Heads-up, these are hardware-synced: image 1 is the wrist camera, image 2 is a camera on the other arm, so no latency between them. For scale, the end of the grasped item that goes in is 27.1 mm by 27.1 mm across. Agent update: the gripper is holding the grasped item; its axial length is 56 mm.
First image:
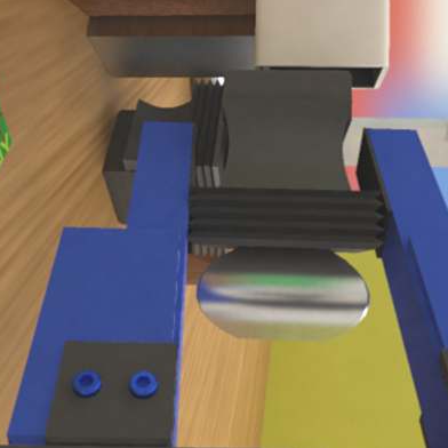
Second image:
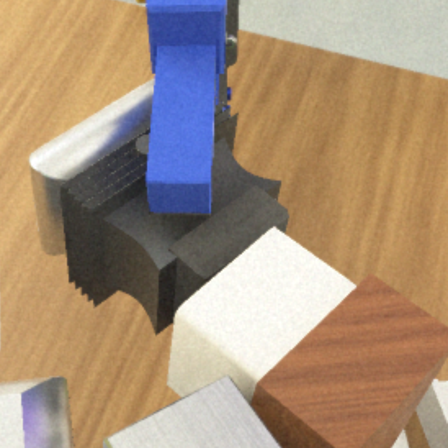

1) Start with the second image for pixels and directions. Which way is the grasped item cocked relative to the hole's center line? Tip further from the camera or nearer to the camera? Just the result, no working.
Nearer
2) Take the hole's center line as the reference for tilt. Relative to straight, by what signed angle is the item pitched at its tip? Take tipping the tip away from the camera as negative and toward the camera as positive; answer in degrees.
+2°
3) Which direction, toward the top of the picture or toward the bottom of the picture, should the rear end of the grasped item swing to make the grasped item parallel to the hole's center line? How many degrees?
3 degrees down
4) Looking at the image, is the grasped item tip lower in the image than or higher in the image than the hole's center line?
Higher
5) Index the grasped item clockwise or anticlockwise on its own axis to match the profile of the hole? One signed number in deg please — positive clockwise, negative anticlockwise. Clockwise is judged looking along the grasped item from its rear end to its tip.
-2
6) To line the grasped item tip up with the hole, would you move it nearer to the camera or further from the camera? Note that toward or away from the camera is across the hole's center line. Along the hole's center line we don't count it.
Nearer
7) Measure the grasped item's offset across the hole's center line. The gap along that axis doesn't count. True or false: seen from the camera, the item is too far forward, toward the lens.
False
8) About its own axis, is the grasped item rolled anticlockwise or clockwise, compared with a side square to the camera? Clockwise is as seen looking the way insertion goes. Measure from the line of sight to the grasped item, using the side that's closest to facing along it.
Anticlockwise
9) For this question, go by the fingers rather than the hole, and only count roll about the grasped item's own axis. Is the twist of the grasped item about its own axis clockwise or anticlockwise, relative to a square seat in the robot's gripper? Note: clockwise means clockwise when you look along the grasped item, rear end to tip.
Anticlockwise
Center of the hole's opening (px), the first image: (320, 78)
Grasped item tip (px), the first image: (288, 84)
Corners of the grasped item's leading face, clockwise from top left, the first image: (227, 69), (348, 70), (341, 98), (236, 96)
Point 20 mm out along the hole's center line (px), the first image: (319, 158)
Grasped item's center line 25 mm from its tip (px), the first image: (285, 192)
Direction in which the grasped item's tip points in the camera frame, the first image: [0.03, -0.99, 0.16]
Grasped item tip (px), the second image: (242, 281)
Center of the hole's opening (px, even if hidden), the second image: (220, 308)
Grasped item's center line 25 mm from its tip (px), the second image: (167, 216)
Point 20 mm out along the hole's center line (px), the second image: (152, 254)
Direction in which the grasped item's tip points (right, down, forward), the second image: [0.65, 0.61, -0.46]
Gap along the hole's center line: 4.2 mm
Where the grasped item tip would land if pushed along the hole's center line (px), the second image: (256, 291)
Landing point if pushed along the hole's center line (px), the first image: (288, 67)
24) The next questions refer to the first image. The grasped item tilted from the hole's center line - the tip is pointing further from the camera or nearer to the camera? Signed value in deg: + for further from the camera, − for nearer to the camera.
4
